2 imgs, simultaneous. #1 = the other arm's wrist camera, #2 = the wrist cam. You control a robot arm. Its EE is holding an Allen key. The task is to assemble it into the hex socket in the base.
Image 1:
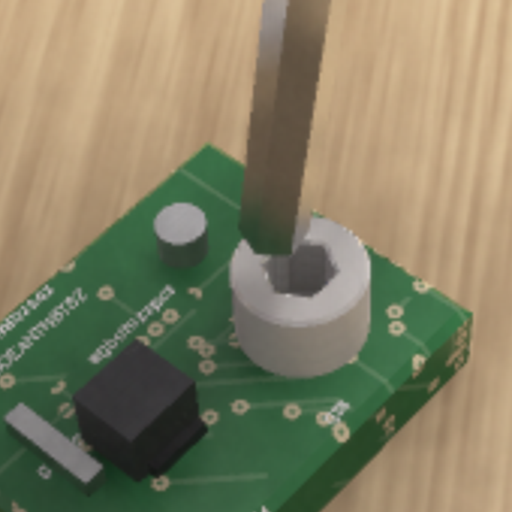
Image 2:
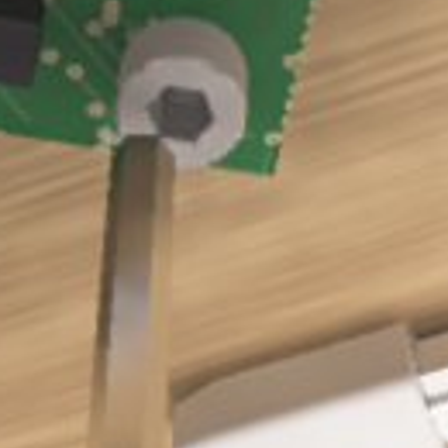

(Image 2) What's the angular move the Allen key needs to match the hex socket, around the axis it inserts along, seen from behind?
11 degrees clockwise
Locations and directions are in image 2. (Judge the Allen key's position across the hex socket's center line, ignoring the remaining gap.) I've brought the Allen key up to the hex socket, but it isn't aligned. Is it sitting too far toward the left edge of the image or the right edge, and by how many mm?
The left edge, 3.3 mm
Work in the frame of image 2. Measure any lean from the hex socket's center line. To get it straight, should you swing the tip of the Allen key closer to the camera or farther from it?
farther
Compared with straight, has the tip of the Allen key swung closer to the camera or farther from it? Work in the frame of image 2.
closer
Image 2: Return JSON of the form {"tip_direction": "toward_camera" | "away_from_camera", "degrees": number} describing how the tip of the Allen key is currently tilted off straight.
{"tip_direction": "toward_camera", "degrees": 7}
